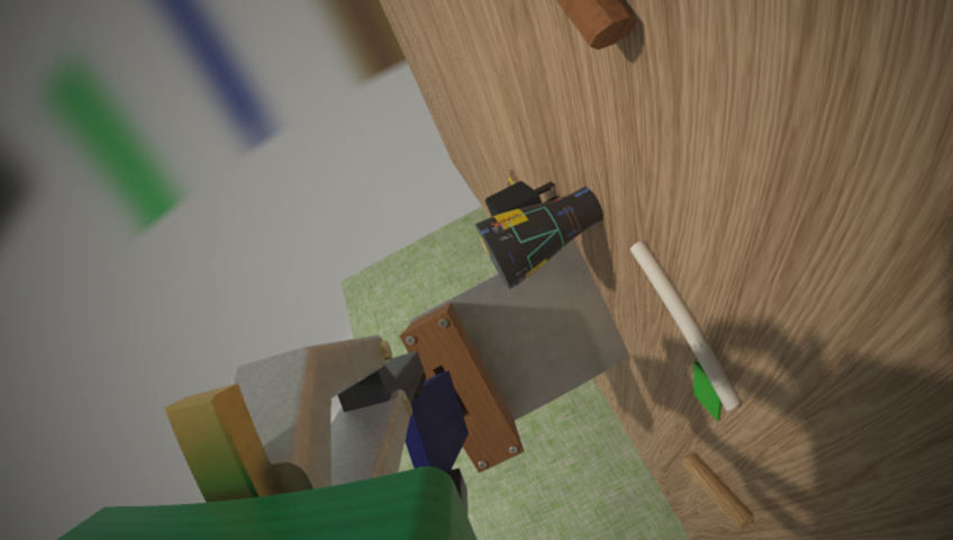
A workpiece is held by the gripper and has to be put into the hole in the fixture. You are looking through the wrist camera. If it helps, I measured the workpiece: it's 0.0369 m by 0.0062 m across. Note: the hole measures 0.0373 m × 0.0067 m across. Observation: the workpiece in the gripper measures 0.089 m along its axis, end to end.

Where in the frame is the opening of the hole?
(451, 392)
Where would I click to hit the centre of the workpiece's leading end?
(453, 403)
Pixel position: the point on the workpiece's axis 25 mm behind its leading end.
(446, 412)
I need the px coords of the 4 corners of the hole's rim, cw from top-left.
(432, 369), (441, 364), (469, 414), (460, 418)
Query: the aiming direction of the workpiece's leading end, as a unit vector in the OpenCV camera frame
[0.09, 0.14, 0.99]
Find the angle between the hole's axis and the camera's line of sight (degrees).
18
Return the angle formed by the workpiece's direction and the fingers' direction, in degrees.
11
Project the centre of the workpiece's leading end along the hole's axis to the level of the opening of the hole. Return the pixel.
(455, 386)
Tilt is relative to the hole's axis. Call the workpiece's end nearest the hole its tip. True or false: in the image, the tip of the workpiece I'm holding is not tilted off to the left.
True
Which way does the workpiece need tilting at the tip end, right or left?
Left
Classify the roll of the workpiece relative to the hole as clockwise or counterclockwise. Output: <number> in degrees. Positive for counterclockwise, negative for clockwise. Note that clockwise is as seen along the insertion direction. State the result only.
-10
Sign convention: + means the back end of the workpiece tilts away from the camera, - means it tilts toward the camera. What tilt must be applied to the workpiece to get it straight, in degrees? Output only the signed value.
+8
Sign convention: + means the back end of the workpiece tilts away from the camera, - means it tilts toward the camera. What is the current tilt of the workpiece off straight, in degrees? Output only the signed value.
-8
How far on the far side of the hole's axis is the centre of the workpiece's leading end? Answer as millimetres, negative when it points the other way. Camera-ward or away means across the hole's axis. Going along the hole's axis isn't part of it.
-4
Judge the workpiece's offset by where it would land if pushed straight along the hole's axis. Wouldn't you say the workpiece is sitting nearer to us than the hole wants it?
Yes
